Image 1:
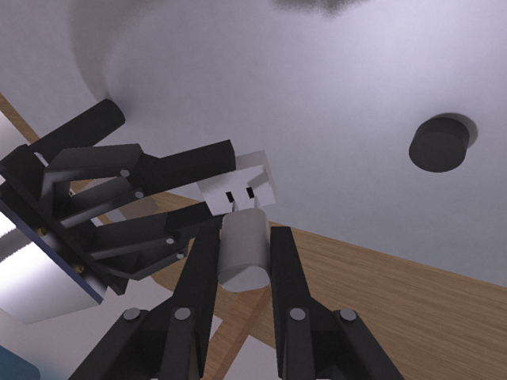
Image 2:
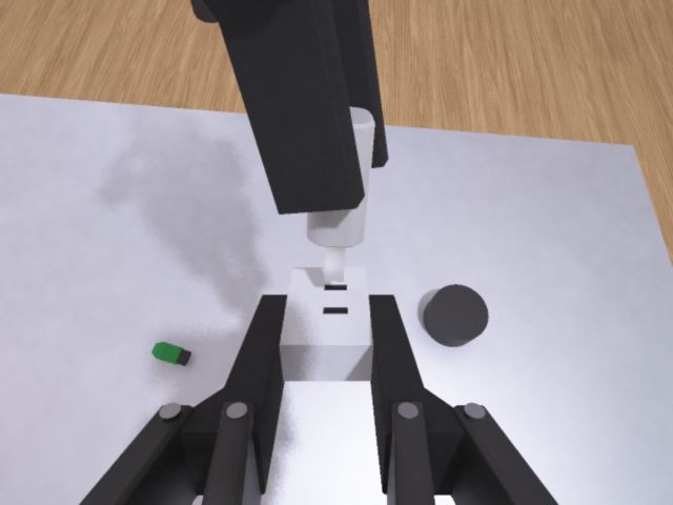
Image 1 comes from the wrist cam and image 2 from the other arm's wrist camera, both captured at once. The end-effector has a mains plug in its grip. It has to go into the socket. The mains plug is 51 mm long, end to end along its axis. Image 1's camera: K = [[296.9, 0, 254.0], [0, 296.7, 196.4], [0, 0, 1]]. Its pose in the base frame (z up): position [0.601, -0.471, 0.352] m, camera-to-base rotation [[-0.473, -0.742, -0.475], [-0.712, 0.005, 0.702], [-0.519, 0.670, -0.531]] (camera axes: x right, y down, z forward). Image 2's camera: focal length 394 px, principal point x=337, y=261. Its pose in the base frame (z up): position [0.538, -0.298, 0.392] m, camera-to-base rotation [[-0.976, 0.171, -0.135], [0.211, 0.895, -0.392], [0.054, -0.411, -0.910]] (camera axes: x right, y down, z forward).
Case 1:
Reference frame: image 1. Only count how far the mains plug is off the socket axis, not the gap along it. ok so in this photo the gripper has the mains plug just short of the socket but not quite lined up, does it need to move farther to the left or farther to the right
farther to the left
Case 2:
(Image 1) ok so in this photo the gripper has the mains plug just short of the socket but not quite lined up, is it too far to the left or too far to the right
too far to the right
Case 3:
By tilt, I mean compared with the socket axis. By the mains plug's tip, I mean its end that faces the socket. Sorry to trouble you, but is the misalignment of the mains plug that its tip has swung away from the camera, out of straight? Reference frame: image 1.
No
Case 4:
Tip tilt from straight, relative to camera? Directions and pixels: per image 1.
2° toward the camera.
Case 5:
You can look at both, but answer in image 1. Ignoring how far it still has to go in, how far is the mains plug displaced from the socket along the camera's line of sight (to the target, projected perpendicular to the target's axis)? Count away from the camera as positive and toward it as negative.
-2.2 mm
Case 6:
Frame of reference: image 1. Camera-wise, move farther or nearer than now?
Farther
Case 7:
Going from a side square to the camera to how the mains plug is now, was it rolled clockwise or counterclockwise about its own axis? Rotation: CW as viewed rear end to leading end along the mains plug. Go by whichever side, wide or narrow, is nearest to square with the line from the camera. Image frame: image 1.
counterclockwise
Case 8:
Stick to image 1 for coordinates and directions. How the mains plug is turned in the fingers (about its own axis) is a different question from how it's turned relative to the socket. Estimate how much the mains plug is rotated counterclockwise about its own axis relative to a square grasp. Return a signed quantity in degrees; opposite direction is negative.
17
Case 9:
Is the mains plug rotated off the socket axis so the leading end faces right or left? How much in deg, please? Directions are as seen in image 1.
left, 2°
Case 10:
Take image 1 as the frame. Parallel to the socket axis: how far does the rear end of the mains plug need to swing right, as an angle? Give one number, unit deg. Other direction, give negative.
-2
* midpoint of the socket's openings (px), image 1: x=240, y=195
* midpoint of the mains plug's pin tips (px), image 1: x=246, y=202
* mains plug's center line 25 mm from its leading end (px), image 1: x=245, y=234
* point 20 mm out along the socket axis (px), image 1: x=237, y=217
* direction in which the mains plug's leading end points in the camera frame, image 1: [0.00, -0.64, 0.77]
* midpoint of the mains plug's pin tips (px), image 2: x=334, y=270
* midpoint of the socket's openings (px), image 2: x=335, y=298
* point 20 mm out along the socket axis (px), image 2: x=335, y=249
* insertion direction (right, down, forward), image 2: [0.00, 0.83, 0.56]
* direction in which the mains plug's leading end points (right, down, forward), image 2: [-0.04, 0.84, 0.54]
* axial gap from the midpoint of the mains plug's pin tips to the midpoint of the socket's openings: 8.8 mm
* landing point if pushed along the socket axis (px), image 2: x=334, y=290
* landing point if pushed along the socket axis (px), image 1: x=247, y=192
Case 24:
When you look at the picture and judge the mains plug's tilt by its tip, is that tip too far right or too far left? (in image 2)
The tip is too far left.
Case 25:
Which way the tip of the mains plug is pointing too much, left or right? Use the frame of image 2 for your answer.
It points too much to the left.
